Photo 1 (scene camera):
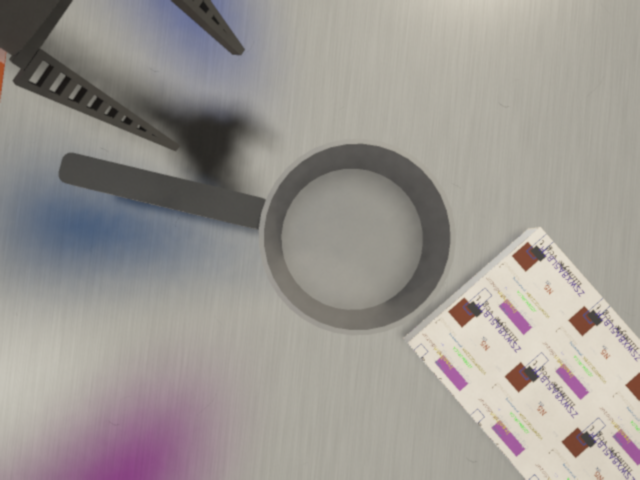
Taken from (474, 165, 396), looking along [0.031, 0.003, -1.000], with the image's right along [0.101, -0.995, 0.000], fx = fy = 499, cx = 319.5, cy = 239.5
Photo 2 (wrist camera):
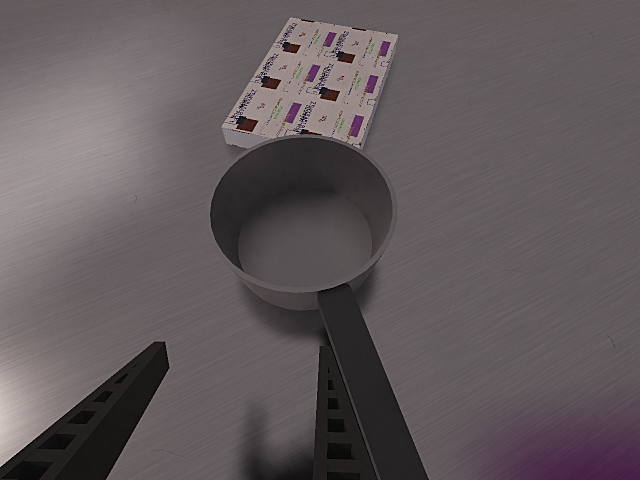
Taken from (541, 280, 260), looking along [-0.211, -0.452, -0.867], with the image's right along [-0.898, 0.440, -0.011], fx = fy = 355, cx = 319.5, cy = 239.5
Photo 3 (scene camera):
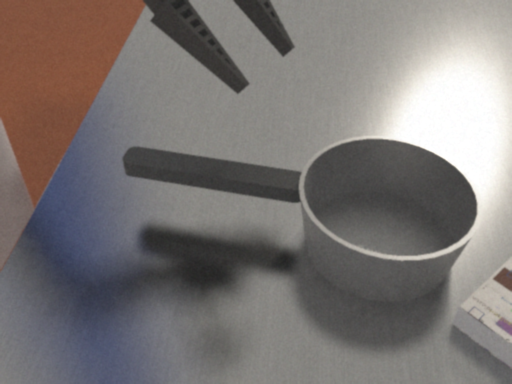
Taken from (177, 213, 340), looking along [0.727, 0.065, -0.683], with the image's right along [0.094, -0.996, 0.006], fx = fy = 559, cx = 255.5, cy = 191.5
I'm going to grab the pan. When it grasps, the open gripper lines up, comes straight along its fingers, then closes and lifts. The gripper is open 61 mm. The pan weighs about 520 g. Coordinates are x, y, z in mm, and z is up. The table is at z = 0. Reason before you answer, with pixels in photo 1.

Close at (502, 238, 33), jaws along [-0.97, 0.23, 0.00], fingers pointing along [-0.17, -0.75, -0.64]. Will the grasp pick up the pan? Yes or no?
Open fingertips: (210, 246) and (238, 167)
Their height above the table: 33 mm
Way in: clear.
The fingers overlap it by 38 mm from their tips.
Width at the pads: 25 mm
Once gripped, the pads press on it head-on.
Weight: about 520 g
Center of mass: (339, 234)
The pads can hold that.
Answer: Yes
